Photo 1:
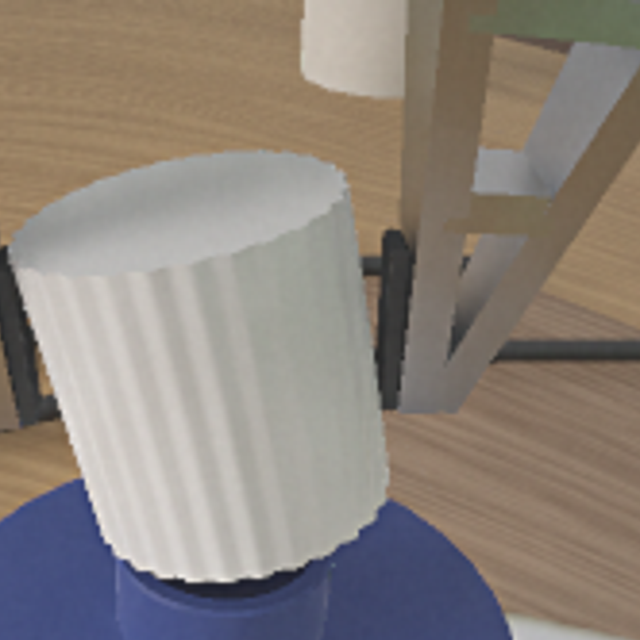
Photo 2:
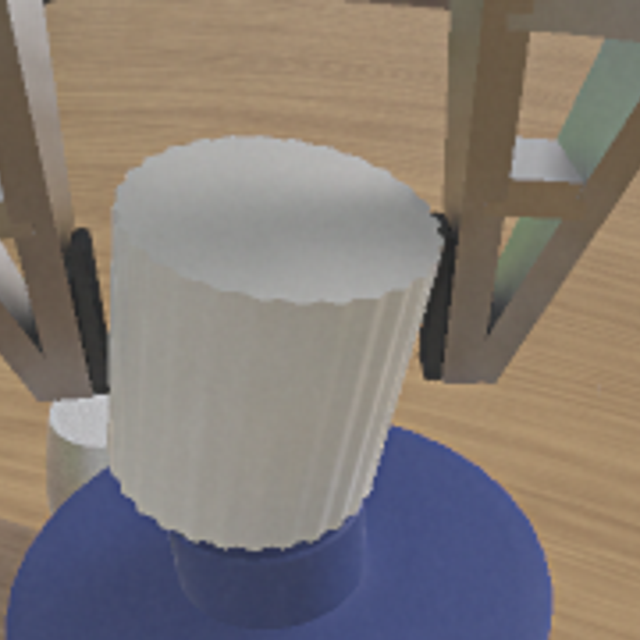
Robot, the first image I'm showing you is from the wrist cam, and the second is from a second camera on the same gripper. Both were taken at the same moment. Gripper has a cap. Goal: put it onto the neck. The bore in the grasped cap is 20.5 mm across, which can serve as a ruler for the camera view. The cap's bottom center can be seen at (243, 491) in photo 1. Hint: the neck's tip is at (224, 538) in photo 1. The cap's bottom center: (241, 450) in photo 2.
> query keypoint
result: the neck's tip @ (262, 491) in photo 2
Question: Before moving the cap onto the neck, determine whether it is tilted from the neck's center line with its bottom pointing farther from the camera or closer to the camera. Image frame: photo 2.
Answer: farther
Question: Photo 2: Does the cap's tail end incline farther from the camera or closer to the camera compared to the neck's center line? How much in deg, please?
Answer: closer, 6 degrees
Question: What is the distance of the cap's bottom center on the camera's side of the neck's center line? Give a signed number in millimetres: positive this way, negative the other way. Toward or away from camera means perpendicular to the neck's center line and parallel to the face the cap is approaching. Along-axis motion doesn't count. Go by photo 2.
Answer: -0.2
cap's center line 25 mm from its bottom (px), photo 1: (180, 227)
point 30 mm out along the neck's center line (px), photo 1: (237, 237)
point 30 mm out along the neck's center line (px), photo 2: (224, 218)
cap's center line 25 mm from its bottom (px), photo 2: (277, 229)
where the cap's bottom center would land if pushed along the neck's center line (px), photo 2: (248, 492)
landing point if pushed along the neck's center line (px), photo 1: (240, 538)
